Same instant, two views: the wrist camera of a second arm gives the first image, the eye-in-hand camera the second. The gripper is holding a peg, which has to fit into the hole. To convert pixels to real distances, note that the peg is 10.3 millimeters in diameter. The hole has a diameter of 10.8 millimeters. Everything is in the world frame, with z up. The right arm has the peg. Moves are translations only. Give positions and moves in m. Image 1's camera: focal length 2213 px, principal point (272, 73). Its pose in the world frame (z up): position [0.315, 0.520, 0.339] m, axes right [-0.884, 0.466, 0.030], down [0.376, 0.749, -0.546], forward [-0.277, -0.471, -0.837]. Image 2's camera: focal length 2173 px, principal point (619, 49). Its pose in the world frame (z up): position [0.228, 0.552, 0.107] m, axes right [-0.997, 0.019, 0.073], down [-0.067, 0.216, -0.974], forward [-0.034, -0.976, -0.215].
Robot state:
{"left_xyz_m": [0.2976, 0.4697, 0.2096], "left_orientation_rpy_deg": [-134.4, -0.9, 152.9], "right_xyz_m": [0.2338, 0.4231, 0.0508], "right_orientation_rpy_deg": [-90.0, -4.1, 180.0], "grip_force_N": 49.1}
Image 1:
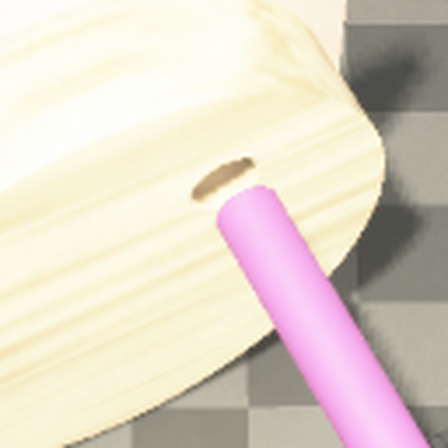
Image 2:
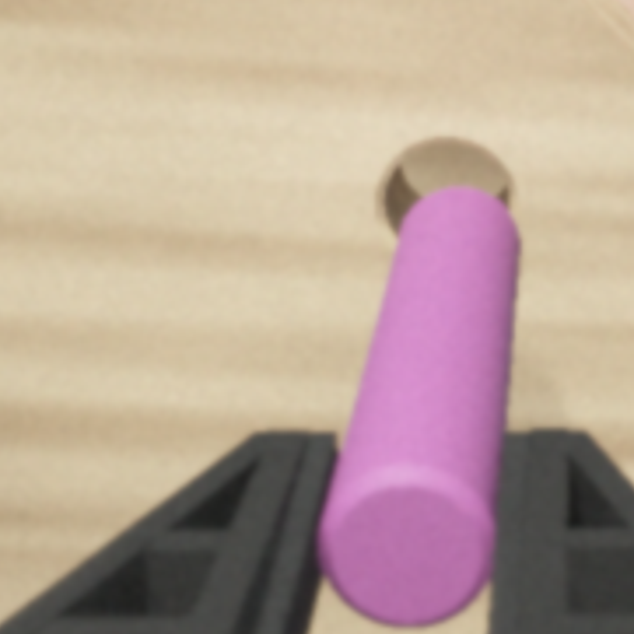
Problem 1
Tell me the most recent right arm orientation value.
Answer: [-90.0, -4.1, 180.0]

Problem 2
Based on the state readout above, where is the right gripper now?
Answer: [0.2338, 0.4231, 0.0508]

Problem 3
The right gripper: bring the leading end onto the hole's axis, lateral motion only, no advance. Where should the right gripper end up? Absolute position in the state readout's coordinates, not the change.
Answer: [0.2353, 0.4231, 0.0531]
